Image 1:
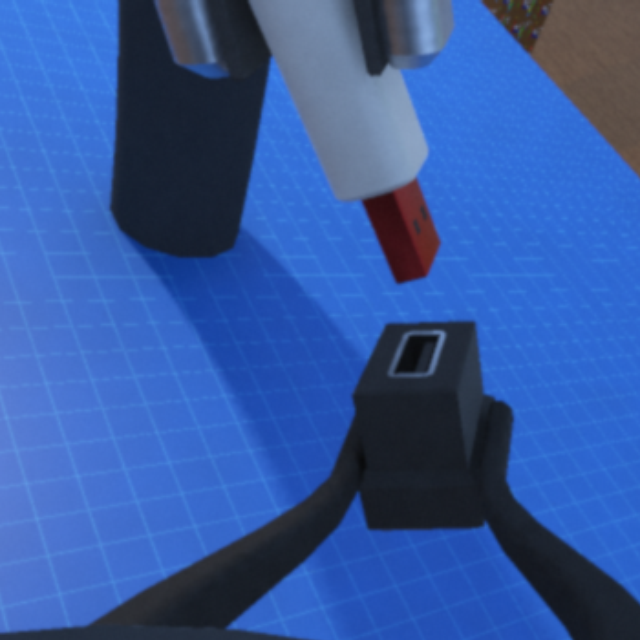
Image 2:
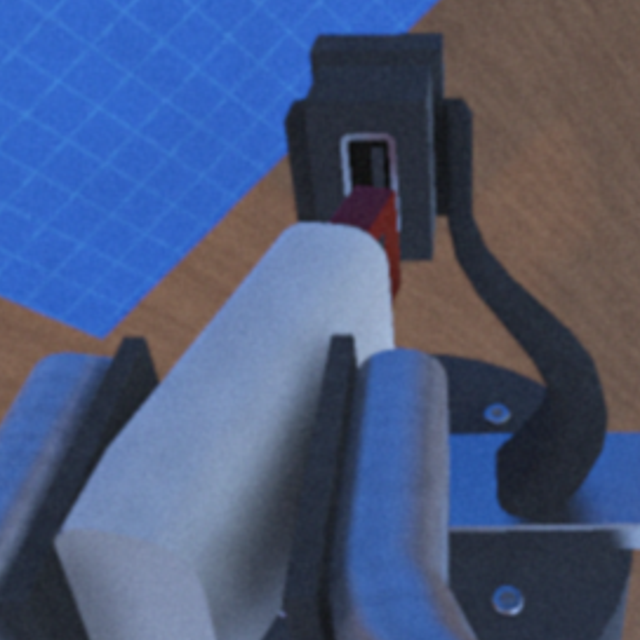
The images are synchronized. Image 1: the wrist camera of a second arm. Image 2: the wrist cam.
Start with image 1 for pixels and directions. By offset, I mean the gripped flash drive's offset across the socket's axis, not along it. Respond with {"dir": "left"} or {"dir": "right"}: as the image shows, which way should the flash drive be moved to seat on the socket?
{"dir": "left"}
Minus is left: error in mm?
2.2 mm
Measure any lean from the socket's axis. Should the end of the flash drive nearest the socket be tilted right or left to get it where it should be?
left
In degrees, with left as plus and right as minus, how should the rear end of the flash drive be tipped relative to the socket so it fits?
-13°
